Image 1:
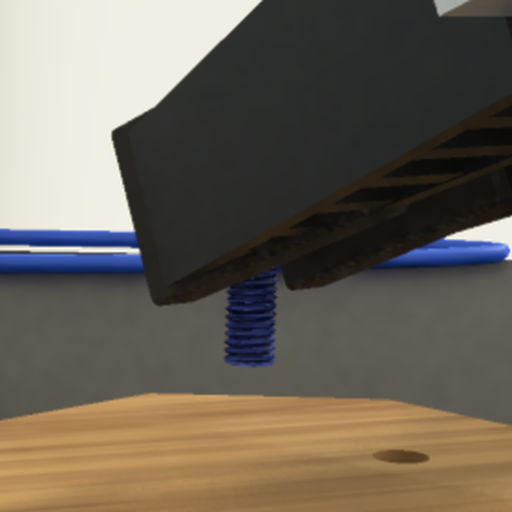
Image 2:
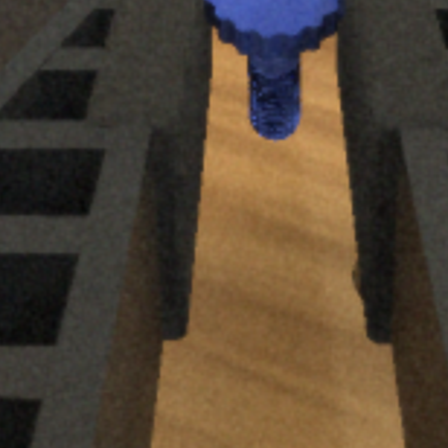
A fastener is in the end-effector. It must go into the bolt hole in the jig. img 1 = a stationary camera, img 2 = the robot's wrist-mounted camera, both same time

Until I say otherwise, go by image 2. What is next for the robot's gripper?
Shift the fastener 13 mm right and 12 mm toward the camera. Then push it straight in.
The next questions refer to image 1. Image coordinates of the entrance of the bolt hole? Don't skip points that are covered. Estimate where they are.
(401, 456)
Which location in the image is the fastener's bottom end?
(249, 362)
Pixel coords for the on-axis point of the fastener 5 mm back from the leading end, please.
(250, 319)
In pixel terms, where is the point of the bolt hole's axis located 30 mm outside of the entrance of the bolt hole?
(414, 194)
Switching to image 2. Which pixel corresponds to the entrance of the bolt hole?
(381, 278)
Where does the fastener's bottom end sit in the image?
(274, 117)
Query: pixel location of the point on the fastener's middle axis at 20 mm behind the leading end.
(273, 17)
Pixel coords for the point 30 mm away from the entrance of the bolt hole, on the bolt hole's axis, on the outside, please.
(405, 145)
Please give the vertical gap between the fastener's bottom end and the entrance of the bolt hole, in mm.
10 mm
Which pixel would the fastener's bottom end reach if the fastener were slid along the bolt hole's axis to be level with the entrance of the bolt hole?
(275, 158)
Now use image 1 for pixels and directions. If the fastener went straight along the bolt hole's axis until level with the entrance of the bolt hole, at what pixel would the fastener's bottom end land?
(246, 447)
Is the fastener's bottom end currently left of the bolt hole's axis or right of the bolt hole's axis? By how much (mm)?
Left, 18 mm
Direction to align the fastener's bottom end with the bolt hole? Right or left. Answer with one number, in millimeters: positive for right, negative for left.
18
